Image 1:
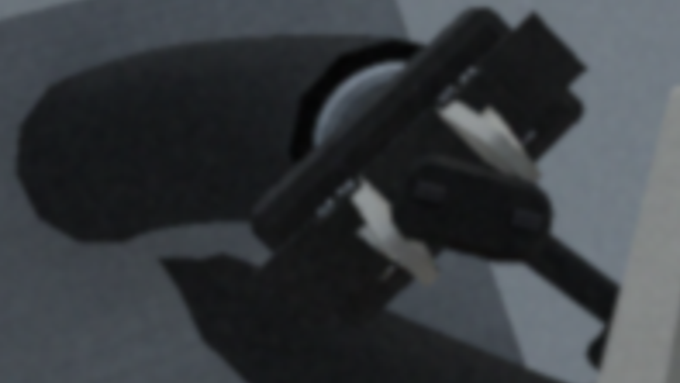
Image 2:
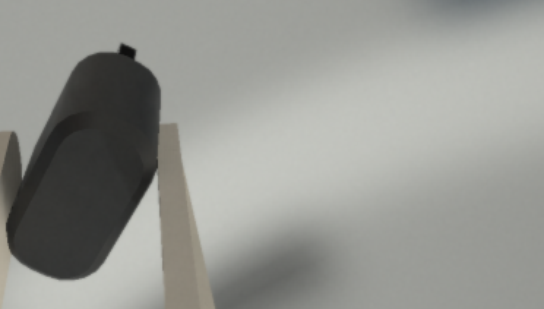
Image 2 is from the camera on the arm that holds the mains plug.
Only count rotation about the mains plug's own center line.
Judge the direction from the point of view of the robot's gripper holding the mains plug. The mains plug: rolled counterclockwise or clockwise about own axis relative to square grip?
clockwise

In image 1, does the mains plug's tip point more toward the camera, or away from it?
toward

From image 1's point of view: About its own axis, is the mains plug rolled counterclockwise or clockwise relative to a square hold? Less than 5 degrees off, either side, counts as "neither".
counterclockwise

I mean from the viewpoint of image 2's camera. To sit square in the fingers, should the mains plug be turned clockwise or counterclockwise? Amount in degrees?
29 degrees counterclockwise
